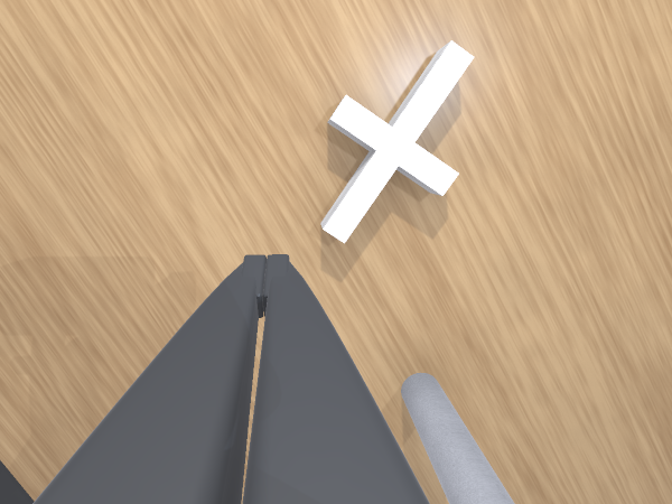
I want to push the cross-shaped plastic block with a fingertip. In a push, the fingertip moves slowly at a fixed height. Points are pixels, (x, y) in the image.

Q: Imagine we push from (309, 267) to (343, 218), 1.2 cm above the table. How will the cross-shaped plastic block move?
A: It slides along with almost no turn.

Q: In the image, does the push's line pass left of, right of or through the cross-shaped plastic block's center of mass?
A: Through it

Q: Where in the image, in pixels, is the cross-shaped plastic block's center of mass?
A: (391, 147)
